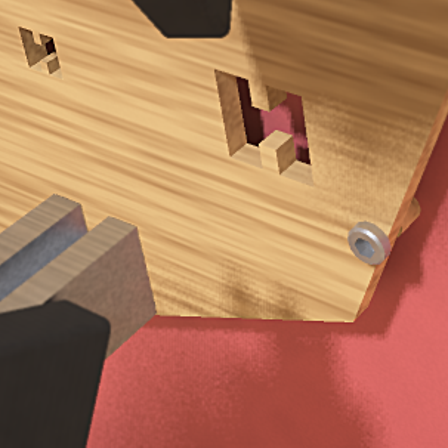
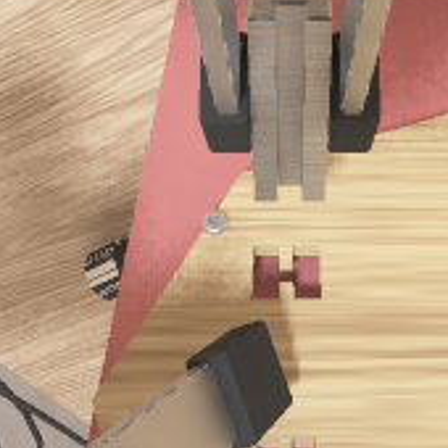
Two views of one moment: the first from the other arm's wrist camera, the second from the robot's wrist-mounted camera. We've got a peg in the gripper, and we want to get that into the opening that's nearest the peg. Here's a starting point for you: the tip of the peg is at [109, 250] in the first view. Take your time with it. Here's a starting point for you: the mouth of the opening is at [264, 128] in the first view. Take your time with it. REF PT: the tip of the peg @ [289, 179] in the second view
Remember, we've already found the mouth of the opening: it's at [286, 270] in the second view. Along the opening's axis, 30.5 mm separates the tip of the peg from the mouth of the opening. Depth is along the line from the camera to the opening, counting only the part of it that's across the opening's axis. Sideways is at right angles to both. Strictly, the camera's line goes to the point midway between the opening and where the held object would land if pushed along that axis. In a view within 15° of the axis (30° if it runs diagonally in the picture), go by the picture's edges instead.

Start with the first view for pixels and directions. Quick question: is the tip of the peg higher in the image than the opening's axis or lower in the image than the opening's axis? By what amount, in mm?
0.4 mm higher
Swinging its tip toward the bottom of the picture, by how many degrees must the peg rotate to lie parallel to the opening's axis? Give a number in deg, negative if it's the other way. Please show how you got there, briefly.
Tip at [109, 250]
10 mm back along its center line: [50, 299]
If it were straight, that would be at [49, 298]
The difference has a component of 0.1 px toward the bottom of the picture
At about 8.11 px/mm, that's 0.1 / 8.11 = 0.0 mm
Its back end leans asin(0.0 / 10) = 0° that way
So: 0
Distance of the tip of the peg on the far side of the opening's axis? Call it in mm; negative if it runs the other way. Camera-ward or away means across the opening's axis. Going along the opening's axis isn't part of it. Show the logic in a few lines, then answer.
The first view: tip at [109, 250], opening at [264, 128]
The second view: tip at [289, 179], opening at [286, 270]
Let g be the gap along the axis, d the offset away from the first view's camera, and s the offset downward in the first view
s ≈ -0.4 mm
In the first view it looks 25.0 mm out along the axis: 0.81 g + 0.59 d = 25.0
In the second view it looks 0.9 mm across the axis (right is positive): 0.72 d - 0.69 s = 0.9
Solving: g = 30.2 mm, d = 0.9 mm
So: 0.9
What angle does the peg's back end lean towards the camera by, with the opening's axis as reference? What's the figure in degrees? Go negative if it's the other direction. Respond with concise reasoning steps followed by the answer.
If it were straight, the peg would be seen about 62° from end-on
It's seen about 62° from end-on
Its back end leans 62 - 62 = 0°
So: 0
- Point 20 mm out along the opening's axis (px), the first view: [170, 205]
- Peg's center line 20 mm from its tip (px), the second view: [289, 106]
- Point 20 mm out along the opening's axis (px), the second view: [286, 213]
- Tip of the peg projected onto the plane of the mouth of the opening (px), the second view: [289, 269]
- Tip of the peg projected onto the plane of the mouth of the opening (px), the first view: [259, 128]
